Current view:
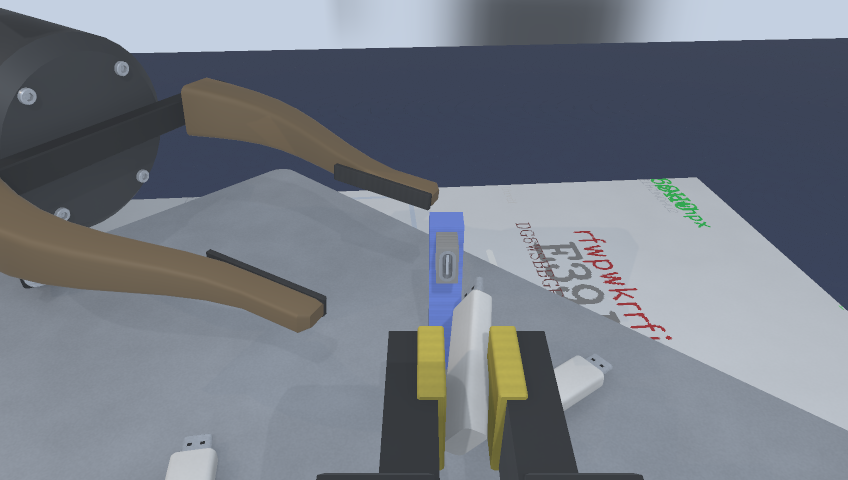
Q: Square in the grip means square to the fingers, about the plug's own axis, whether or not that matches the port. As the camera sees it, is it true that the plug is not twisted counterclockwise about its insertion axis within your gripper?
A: Yes
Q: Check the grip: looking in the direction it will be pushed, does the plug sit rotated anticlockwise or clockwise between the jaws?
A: It sits rotated clockwise between the jaws.
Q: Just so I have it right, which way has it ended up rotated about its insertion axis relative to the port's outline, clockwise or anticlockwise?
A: Clockwise
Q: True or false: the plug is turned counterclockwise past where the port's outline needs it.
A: False
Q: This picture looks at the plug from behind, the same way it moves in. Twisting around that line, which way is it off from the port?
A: Clockwise.
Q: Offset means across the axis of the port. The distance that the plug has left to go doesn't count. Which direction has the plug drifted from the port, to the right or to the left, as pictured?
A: It has drifted to the right.
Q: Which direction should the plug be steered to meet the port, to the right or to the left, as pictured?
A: It should be steered to the left.
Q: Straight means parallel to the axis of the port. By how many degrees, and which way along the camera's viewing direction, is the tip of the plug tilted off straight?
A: 11° toward the camera
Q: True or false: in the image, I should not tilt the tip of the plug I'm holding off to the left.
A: False
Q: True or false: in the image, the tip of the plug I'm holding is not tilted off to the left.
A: True
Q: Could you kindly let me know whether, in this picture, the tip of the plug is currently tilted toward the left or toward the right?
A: The tip is tilted toward the right.
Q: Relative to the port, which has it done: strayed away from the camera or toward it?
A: away
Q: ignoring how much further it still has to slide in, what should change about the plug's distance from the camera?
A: make it closer
